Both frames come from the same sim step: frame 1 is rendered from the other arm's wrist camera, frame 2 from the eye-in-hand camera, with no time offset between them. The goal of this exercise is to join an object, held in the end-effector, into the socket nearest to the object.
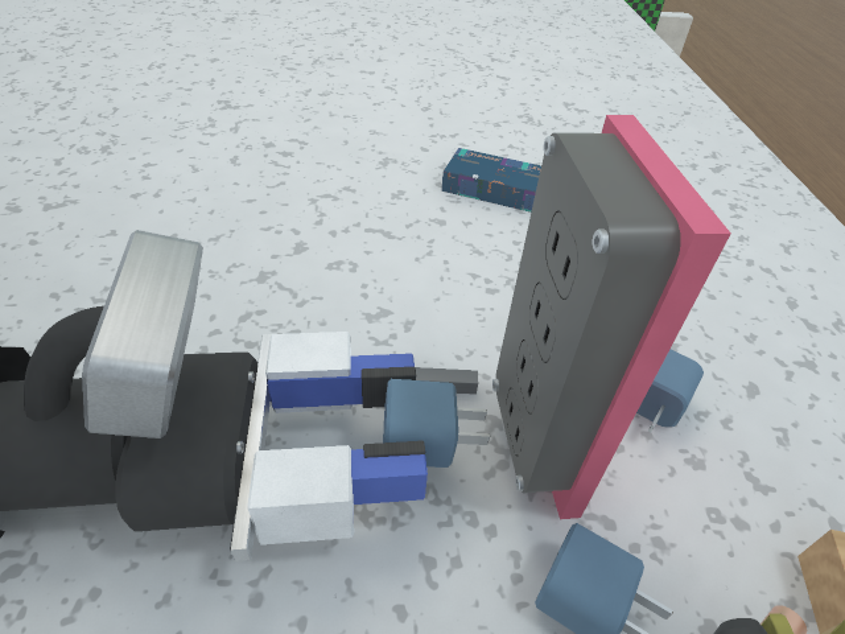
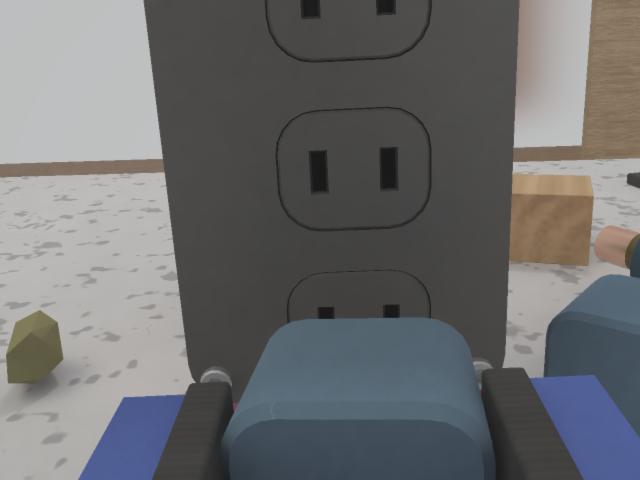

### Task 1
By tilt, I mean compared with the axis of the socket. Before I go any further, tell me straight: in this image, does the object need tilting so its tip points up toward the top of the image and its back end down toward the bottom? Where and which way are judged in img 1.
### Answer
Yes
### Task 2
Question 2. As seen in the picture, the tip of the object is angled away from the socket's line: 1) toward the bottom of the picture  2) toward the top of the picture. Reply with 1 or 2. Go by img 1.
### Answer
1
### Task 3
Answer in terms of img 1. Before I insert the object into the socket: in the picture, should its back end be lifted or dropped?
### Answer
Dropped
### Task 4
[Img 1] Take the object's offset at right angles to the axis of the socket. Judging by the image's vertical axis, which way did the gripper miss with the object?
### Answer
Down
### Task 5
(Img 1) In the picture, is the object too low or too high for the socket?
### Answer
It's too low in the picture.
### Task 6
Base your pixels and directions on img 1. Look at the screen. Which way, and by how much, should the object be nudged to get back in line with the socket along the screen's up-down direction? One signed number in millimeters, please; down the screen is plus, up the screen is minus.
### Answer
-2 mm
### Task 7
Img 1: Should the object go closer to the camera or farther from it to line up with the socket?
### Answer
Farther
